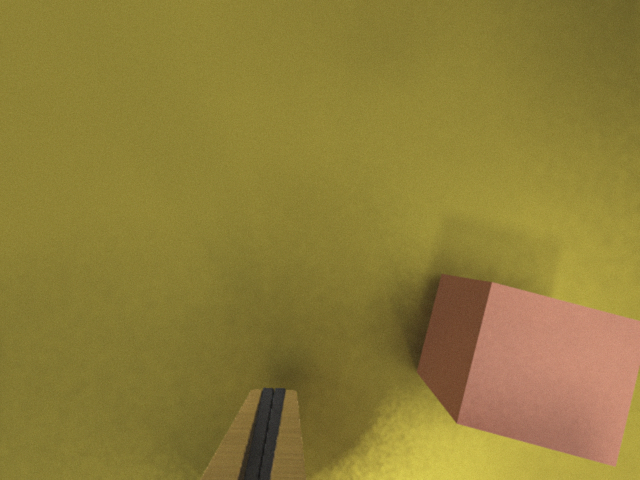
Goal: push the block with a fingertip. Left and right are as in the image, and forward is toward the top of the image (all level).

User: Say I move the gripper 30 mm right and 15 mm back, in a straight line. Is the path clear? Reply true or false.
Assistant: true

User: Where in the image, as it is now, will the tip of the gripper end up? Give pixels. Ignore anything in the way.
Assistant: (419, 476)

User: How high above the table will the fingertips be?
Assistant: 14 mm
